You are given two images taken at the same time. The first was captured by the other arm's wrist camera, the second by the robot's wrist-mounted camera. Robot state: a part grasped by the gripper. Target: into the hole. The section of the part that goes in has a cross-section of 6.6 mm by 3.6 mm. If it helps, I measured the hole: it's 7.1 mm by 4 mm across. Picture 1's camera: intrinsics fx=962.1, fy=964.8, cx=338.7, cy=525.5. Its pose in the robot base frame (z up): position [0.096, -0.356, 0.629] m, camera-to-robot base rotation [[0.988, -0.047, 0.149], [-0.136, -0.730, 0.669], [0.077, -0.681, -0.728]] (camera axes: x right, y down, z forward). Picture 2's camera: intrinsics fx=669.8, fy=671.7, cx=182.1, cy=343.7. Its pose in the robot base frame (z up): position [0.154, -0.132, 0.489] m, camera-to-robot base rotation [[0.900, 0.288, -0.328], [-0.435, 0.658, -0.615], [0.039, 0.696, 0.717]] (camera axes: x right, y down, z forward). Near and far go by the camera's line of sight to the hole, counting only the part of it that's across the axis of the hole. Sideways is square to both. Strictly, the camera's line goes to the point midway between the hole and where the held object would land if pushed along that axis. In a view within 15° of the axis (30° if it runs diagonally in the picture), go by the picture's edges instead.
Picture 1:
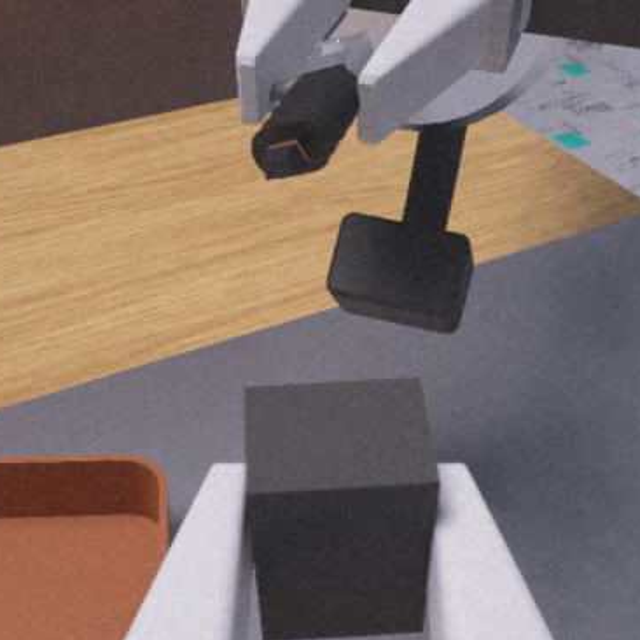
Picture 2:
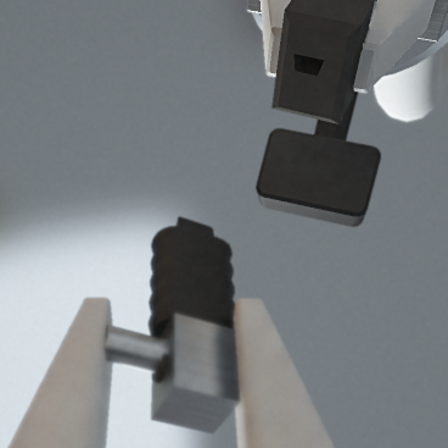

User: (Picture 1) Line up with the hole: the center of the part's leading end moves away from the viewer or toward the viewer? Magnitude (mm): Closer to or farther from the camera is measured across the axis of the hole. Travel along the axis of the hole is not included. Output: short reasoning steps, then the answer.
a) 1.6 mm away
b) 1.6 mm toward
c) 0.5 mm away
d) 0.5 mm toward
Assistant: Picture 1: tip at (277, 168), hole at (321, 465)
Picture 2: tip at (191, 227), hole at (307, 65)
Let g be the gap along the axis, d the offset away from picture 1's camera, and s the offset to the right in picture 1
s ≈ -2.5 mm
In picture 1 it looks 45.9 mm out along the axis: 0.73 g - 0.69 d - 0.01 s = 45.9
In picture 2 it looks 30.9 mm out along the axis: 0.49 g - 0.83 d - 0.28 s = 30.9
Solving: g = 64.4 mm, d = 1.6 mm
Answer: b
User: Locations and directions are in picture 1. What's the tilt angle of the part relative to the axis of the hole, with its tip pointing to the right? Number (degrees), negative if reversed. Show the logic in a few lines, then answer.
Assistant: Tip at (277, 168)
30 mm back along its center line: (338, 80)
If it were straight, that would be at (270, 77)
The difference has a component of 67.0 px to the right
At about 5.76 px/mm, that's 67.0 / 5.76 = 11.6 mm
Its tail end leans asin(11.6 / 30) = 23° that way, so its tip points to the left
Answer: -23
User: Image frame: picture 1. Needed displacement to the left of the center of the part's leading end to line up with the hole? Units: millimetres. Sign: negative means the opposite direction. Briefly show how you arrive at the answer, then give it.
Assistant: Tip at (277, 168), hole at (321, 465)
Gap along the axis ≈ 64.6 mm
Pushed straight in, it lands at (299, 476)
Its miss has a component of 22.6 px to the left
Scale that way ≈ 9.02 px/mm
Offset = 22.6 / 9.02 = 2.5 mm
Answer: -2.5
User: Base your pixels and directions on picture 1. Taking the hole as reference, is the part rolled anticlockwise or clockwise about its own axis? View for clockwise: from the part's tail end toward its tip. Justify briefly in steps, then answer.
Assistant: Across its tip, its midline runs from (273, 159) to (281, 177)
Matched to the hole, that would run from (276, 159) to (277, 177)
So it's rolled about 22° clockwise
Answer: Clockwise
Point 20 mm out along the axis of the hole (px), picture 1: (310, 347)
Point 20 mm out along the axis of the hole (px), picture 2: (281, 109)
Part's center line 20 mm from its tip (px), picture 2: (193, 315)
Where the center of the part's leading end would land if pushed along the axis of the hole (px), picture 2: (298, 55)
